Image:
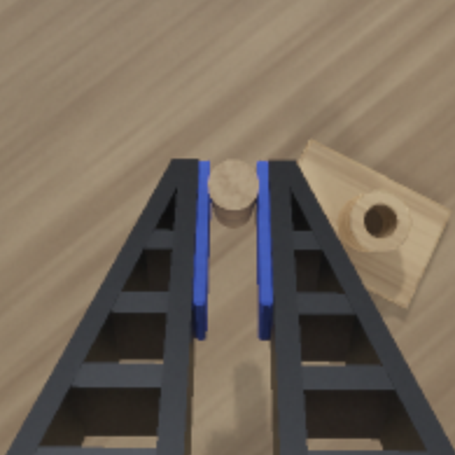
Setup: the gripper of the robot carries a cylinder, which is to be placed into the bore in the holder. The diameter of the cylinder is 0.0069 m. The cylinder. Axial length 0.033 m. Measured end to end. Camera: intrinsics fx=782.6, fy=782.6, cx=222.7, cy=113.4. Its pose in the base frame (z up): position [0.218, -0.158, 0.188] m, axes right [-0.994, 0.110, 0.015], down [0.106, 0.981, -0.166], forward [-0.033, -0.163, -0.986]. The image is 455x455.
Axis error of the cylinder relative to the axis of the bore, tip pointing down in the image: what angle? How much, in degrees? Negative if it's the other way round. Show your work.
Tip at [233, 208]
30 mm back along its center line: [233, 187]
If it were straight, that would be at [239, 198]
The difference has a component of 11.4 px up in the image
At about 7.27 px/mm, that's 11.4 / 7.27 = 1.6 mm
Its rear end leans asin(1.6 / 30) = 3° that way, so its tip points down in the image
Answer: 3
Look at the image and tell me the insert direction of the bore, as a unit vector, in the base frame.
[0.00, 0.00, -1.00]
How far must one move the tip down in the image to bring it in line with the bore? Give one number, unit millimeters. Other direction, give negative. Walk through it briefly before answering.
Tip at [233, 208], bore at [381, 221]
Gap along the axis ≈ 27.6 mm
Pushed straight in, it lands at [229, 214]
Its miss has a component of 6.3 px up in the image
Scale that way ≈ 4.79 px/mm
Offset = 6.3 / 4.79 = 1.3 mm
Answer: 1.3
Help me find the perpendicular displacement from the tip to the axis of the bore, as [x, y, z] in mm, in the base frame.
[-31.6, 4.8, 0.0]
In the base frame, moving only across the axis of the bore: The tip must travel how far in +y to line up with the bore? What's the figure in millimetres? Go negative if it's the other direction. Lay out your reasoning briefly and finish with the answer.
Move right ≈ 31.9 mm, along [-0.99, 0.11, 0.00]
Move down in the image ≈ 1.3 mm, along [0.11, 0.99, 0.00]
y: 31.9 × 0.11 + 1.3 × 0.99 = 4.8 mm
Answer: 4.8
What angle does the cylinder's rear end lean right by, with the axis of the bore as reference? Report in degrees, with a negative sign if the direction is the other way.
-2
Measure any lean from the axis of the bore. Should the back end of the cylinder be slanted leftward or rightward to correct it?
It should be slanted rightward.
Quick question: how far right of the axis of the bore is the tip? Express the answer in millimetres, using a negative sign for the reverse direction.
-31.9
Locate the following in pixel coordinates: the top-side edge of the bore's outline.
[380, 204]
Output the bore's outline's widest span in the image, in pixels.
34 px
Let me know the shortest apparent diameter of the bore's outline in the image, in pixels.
33 px
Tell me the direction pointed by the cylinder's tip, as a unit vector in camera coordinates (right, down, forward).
[0.01, 0.22, 0.98]
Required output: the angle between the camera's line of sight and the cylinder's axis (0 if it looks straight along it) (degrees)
6°
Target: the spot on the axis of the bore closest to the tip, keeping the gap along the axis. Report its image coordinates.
[414, 216]
